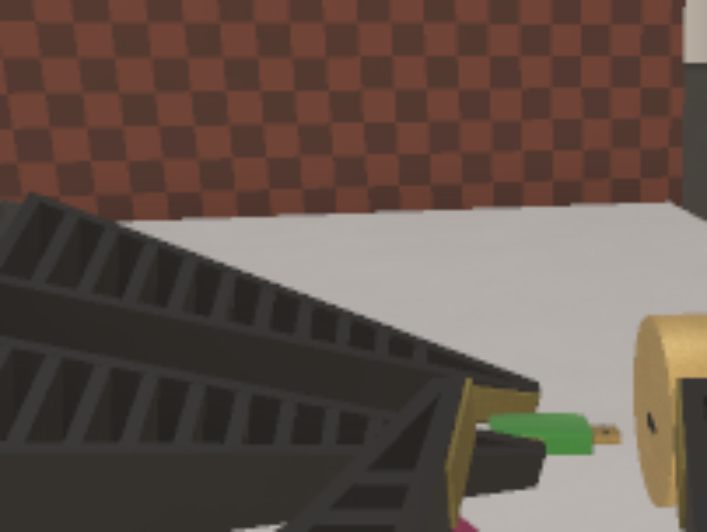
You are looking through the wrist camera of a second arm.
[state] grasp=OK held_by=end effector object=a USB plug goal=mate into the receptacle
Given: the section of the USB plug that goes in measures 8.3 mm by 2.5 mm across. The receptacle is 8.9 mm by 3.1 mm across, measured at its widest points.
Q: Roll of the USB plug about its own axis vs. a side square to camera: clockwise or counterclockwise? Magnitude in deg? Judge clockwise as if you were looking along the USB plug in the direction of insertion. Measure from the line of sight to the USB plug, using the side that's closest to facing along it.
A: Unclear from this view: probably between 55° clockwise and 10° clockwise. A closer look or another angle would help.
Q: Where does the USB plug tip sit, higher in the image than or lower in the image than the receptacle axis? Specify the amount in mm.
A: Lower, 2.2 mm
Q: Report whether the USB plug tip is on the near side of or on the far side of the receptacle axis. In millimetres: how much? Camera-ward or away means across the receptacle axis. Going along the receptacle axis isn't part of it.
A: Can't tell exactly from this view: somewhere between 13.0 mm to the near side and 4.0 mm to the far side. A closer look or another angle would help.
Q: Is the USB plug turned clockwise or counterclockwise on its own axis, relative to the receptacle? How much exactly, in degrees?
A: Unclear from this view: probably between 13° clockwise and 32° counterclockwise. A closer look or another angle would help.
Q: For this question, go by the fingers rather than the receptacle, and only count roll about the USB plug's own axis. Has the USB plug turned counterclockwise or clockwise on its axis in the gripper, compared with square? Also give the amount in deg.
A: Can't tell exactly from this view: somewhere between 5° clockwise and 40° counterclockwise. A closer look or another angle would help.
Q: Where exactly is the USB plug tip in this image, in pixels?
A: (618, 434)
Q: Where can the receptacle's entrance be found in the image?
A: (651, 423)
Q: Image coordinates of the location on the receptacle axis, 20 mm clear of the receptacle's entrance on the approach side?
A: (563, 428)
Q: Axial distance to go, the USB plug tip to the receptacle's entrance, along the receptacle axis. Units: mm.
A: 7.4 mm
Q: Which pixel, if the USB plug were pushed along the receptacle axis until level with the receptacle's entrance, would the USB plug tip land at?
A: (650, 432)
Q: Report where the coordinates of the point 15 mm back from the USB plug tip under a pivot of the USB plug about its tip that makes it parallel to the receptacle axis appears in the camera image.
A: (552, 438)
